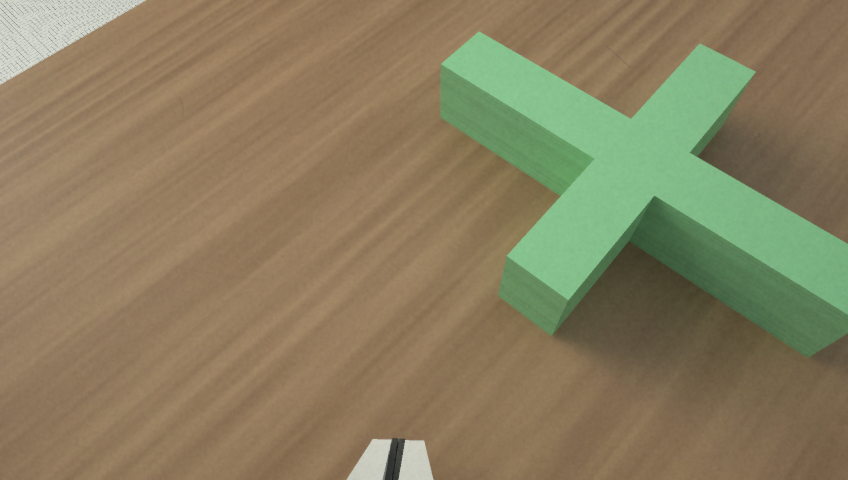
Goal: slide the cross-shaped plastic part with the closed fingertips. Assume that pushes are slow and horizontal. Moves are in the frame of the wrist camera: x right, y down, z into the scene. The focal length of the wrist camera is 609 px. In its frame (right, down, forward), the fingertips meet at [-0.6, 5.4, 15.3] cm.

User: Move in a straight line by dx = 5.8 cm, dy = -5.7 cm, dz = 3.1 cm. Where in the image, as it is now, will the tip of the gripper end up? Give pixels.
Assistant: [594, 228]

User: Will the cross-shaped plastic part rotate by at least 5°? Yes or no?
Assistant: No

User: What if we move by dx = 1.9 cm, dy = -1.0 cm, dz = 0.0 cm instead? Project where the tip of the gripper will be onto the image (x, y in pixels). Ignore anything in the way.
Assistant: [473, 413]
